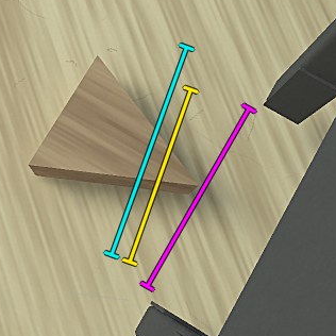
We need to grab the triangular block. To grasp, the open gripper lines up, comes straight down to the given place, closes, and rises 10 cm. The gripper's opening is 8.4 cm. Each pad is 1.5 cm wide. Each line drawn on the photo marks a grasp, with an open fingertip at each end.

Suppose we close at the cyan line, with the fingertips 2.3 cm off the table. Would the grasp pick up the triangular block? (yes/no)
no
